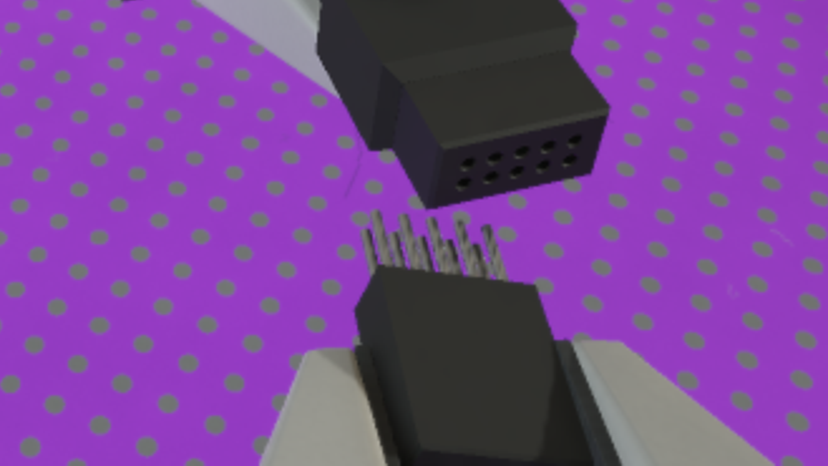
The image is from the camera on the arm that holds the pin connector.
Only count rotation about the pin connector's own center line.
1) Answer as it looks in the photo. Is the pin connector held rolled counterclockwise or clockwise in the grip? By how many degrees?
Clockwise, 14°
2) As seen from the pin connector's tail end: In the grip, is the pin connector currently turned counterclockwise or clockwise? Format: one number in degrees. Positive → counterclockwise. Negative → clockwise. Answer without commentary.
-14
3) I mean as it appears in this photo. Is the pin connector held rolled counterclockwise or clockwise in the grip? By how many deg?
Clockwise, 14°
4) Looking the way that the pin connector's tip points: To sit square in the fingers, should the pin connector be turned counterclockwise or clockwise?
Counterclockwise
